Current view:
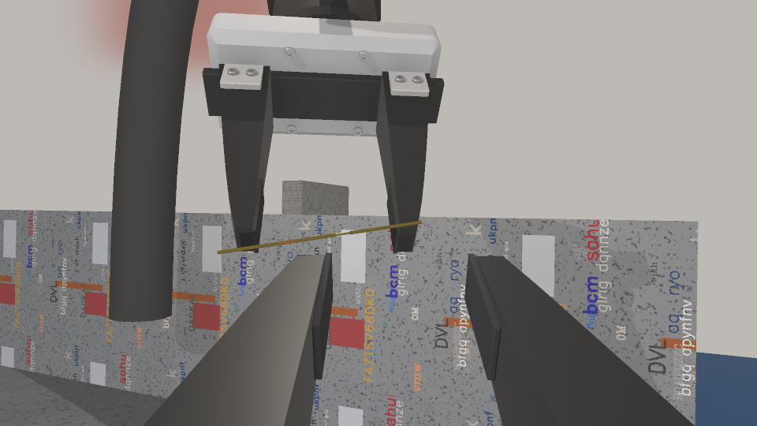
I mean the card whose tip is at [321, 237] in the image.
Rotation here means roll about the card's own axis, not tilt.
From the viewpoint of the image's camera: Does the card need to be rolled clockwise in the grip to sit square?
yes

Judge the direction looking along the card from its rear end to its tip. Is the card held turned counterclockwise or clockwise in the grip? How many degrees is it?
clockwise, 9 degrees
